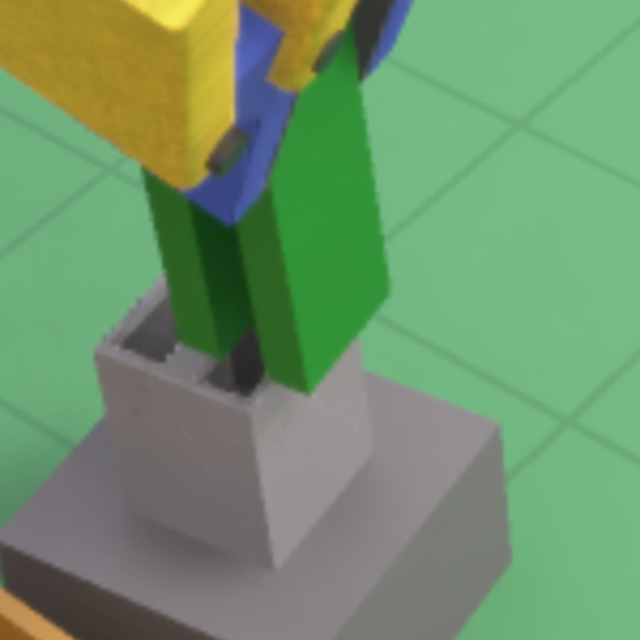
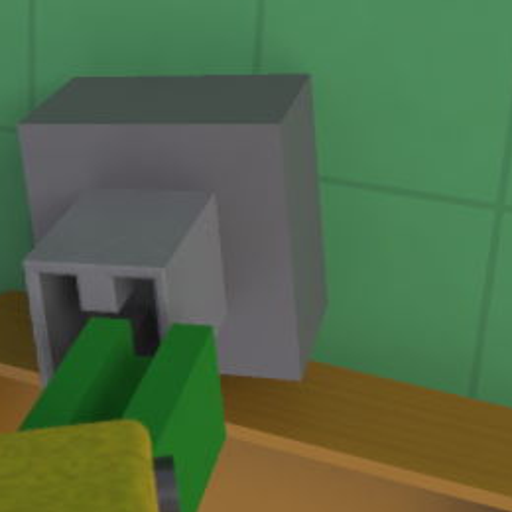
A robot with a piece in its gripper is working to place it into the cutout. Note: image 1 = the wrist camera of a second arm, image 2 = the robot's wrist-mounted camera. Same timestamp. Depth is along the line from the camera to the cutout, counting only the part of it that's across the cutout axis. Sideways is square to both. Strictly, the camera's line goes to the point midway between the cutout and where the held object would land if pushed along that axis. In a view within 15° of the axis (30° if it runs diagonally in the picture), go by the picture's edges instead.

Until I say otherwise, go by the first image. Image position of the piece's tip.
(287, 322)

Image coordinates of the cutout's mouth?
(223, 318)

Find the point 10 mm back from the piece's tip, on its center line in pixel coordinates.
(274, 257)

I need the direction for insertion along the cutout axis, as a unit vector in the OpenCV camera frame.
[0.05, 0.72, 0.69]

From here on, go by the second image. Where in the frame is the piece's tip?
(159, 373)

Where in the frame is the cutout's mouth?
(99, 333)

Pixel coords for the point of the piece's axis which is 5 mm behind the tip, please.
(148, 396)

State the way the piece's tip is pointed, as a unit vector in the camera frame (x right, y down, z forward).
[0.35, -0.34, 0.87]

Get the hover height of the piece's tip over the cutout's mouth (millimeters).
5.7

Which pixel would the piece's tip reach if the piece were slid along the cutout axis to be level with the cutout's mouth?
(172, 351)

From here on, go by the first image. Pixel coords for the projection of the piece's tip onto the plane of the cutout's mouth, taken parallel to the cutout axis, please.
(292, 359)

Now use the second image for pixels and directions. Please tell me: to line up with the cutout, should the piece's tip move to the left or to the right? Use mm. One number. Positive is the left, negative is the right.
9.4

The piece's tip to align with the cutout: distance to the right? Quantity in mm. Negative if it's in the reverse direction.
-9.4
